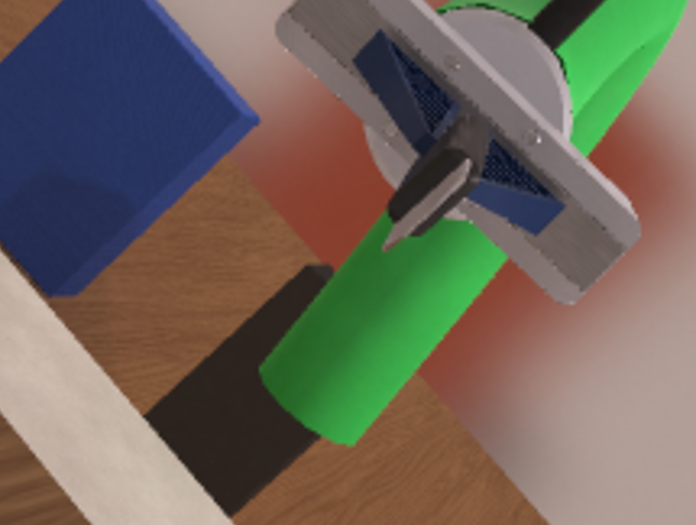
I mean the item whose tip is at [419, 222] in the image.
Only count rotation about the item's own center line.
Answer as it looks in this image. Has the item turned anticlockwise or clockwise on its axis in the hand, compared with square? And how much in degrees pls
4° clockwise
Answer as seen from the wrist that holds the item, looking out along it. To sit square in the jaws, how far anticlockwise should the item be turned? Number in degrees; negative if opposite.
-4
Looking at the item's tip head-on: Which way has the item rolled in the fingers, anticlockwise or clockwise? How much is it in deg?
4° clockwise
